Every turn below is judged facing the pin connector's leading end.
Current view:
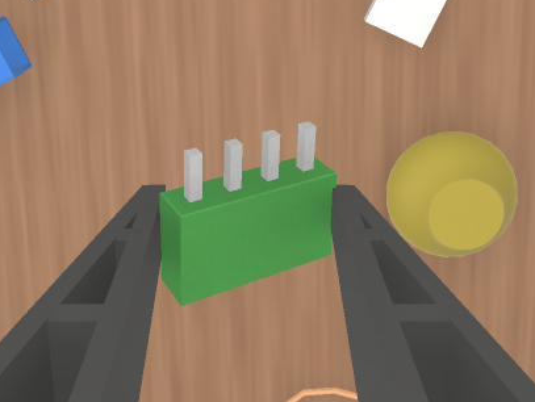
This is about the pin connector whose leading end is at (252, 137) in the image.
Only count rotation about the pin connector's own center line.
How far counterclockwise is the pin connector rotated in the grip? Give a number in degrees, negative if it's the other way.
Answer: 30
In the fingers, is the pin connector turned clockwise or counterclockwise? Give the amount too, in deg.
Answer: Counterclockwise, 30 degrees
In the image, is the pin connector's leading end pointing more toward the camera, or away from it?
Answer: Toward
